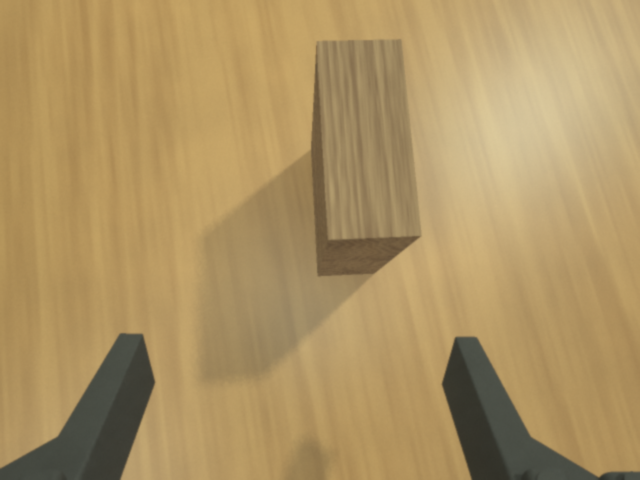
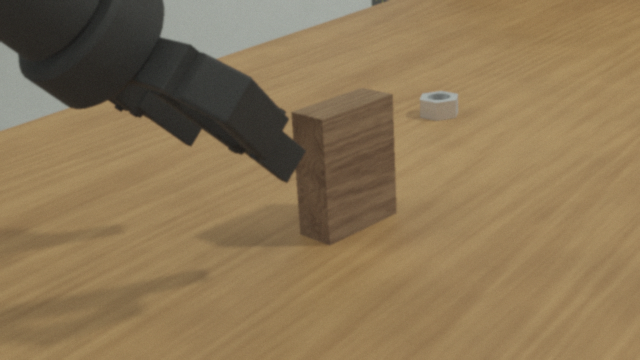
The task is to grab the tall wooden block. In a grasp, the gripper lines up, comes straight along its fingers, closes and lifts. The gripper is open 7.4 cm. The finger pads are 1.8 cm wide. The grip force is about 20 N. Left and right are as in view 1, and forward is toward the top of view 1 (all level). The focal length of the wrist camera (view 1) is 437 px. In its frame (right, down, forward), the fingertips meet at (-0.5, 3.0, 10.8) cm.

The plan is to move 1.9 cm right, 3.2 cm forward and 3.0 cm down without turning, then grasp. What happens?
It's held firmly, and lifts cleanly.

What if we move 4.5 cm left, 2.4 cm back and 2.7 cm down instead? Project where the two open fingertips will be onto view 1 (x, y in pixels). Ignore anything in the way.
(16, 440) and (273, 441)

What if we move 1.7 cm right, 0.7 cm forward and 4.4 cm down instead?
(244, 332) and (454, 334)
